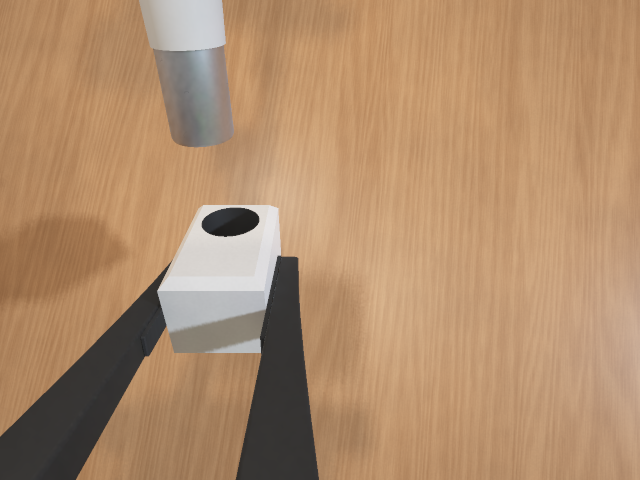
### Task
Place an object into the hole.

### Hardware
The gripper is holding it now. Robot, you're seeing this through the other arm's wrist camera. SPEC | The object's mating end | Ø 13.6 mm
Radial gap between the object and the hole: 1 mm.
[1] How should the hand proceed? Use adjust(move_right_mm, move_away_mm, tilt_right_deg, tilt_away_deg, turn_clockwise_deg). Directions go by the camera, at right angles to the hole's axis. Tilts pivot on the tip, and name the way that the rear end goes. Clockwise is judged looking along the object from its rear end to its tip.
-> adjust(3.5, 5.8, 0, 1, 0)
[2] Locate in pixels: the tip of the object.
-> [203, 136]
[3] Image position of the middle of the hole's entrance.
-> [230, 221]
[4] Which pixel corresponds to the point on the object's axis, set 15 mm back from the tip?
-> [192, 65]
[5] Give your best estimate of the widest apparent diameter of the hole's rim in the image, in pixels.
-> 58 px
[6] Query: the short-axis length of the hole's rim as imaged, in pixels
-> 29 px
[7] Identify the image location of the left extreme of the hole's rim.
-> [201, 225]
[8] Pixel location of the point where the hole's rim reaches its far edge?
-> [228, 207]
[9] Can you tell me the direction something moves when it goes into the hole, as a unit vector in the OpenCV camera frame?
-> [0.00, 0.84, 0.55]
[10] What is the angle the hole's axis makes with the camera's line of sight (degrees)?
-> 60.1°
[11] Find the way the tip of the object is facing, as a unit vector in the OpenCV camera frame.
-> [0.00, 0.83, 0.56]
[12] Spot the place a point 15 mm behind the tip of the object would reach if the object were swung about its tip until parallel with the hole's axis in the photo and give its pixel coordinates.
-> [192, 64]
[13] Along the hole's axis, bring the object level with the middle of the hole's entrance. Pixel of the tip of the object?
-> [218, 234]
